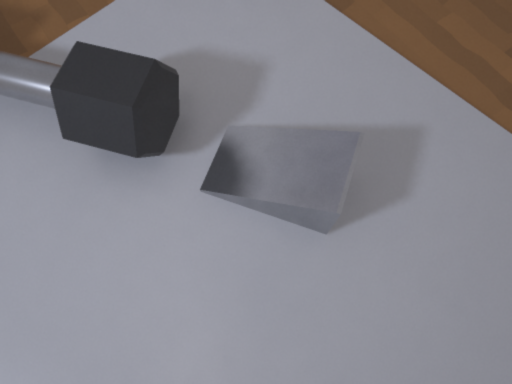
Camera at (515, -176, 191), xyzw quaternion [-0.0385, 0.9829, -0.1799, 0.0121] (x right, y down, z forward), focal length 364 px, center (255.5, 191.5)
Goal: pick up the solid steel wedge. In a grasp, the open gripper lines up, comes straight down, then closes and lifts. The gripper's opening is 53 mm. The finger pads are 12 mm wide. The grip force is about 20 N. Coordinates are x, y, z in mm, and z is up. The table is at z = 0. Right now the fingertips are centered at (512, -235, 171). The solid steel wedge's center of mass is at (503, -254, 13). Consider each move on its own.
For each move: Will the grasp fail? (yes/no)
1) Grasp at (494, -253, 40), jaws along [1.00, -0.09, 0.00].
yes
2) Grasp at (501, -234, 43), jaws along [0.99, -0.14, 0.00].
yes
